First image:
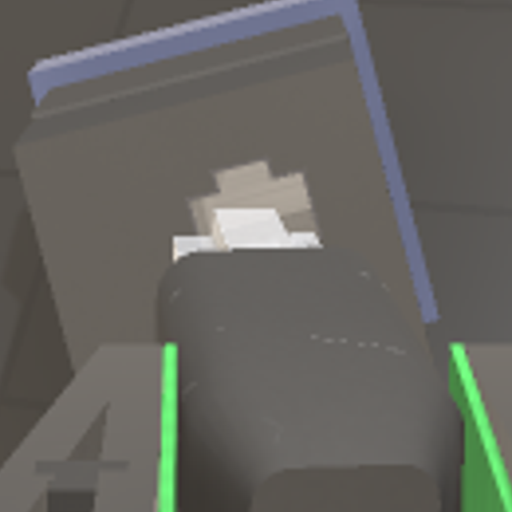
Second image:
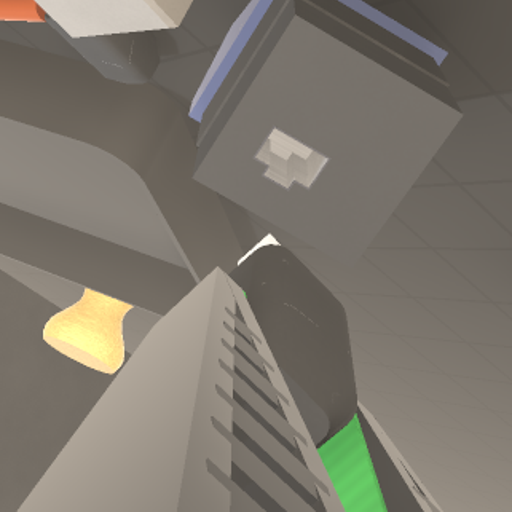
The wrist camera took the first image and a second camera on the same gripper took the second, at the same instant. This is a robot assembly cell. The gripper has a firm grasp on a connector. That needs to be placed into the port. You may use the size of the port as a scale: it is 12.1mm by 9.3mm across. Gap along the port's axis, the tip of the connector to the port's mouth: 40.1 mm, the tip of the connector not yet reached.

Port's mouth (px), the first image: (254, 219)
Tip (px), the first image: (243, 272)
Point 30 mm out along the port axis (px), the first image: (253, 292)
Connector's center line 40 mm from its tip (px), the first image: (325, 489)
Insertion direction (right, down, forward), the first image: [0.04, -0.08, 1.00]
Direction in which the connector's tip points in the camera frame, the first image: [-0.09, -0.16, 0.98]
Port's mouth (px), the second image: (291, 158)
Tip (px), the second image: (279, 273)
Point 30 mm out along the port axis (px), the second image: (295, 224)
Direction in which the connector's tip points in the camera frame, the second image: [0.10, -0.18, 0.98]
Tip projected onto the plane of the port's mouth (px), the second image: (278, 175)
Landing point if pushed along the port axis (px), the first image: (246, 177)

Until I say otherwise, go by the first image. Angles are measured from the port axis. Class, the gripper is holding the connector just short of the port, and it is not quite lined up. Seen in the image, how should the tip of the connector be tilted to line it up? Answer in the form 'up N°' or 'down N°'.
down 5°

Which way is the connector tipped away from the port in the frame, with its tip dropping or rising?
rising

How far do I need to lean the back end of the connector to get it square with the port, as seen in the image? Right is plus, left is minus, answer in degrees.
-8°

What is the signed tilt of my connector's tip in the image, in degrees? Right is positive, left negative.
-8°

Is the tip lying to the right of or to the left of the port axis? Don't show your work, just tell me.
Left

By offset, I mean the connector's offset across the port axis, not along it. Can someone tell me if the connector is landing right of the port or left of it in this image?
It's landing left of it.

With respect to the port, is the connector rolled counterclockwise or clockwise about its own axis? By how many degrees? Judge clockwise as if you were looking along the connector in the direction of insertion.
Clockwise, 15°

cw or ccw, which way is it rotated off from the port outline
cw

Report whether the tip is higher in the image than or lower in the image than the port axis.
Higher

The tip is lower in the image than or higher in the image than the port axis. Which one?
Higher

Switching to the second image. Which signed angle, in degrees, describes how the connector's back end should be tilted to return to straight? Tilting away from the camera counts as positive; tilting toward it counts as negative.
+9°

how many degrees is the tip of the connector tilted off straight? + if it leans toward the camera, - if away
-9°

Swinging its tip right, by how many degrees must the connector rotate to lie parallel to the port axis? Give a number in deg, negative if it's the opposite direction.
-1
